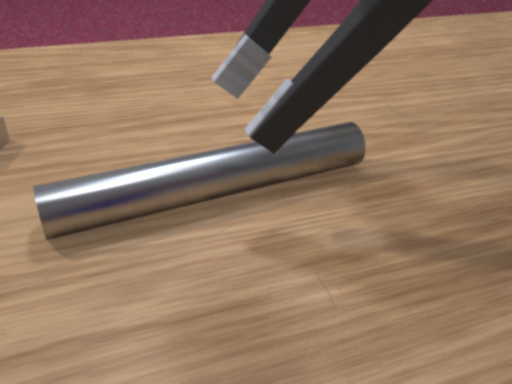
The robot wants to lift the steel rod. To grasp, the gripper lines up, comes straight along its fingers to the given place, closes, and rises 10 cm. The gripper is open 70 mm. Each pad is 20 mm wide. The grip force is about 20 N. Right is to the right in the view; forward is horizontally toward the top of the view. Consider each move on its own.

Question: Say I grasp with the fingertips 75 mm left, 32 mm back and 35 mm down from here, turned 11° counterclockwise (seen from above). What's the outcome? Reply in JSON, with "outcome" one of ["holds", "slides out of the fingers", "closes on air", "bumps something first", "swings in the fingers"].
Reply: {"outcome": "swings in the fingers"}

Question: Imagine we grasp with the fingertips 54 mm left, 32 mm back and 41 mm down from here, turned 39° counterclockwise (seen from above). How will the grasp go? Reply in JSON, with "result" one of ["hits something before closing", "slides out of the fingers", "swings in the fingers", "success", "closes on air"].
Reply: {"result": "slides out of the fingers"}

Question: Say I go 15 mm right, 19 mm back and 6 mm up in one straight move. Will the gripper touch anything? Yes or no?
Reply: No
